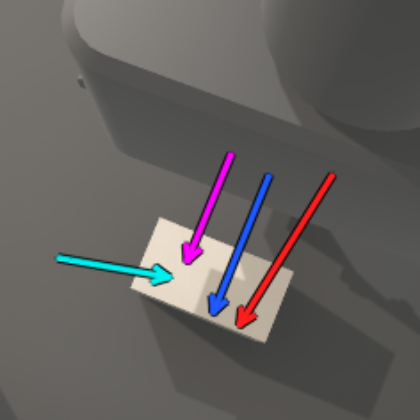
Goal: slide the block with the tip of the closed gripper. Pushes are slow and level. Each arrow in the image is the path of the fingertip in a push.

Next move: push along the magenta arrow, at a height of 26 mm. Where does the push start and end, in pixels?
From (230, 154) to (187, 260)

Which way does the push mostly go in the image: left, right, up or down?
down

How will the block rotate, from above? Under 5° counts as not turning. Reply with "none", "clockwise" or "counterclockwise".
counterclockwise
